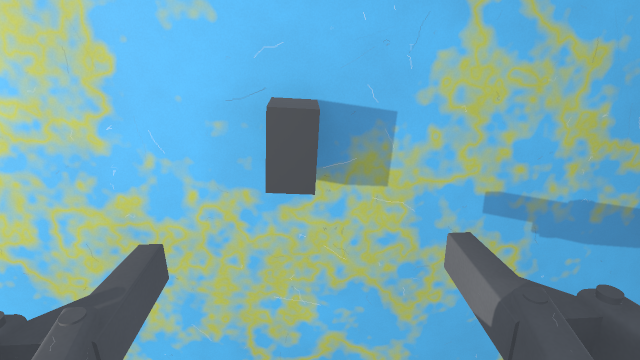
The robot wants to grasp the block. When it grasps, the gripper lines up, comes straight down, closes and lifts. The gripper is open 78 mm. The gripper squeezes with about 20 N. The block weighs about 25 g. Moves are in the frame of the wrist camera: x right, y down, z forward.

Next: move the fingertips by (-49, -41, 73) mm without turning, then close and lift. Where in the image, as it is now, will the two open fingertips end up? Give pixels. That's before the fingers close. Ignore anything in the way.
(126, 140) and (292, 135)

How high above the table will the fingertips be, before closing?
16 mm

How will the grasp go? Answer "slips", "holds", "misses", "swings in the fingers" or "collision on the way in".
collision on the way in
